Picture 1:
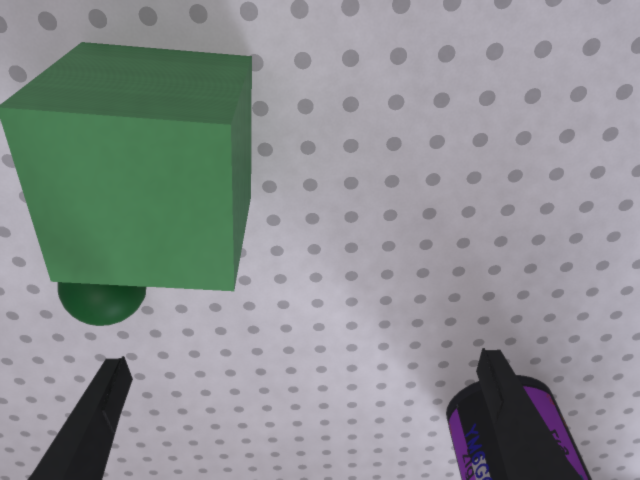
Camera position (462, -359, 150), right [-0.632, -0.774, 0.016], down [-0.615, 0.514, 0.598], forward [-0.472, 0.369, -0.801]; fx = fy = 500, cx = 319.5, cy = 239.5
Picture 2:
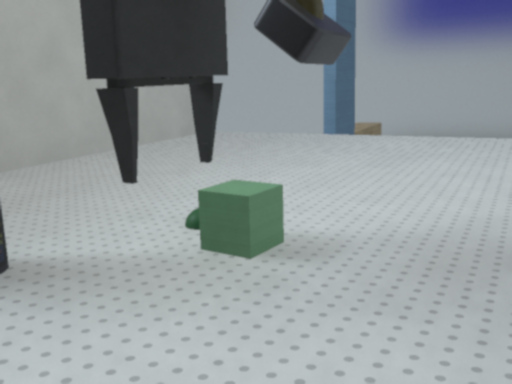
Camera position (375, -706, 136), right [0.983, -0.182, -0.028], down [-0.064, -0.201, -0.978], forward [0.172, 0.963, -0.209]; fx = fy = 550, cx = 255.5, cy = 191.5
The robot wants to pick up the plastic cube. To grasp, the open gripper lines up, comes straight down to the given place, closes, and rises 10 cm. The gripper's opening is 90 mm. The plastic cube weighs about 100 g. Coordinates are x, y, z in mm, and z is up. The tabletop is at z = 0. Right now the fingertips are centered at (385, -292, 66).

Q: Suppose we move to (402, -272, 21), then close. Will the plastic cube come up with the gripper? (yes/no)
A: no

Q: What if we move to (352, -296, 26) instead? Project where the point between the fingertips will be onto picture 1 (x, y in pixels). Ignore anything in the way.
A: (374, 313)

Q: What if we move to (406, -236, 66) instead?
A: (99, 409)

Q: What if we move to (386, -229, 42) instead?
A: (161, 383)

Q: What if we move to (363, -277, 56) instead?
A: (312, 392)

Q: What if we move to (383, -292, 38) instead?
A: (309, 294)
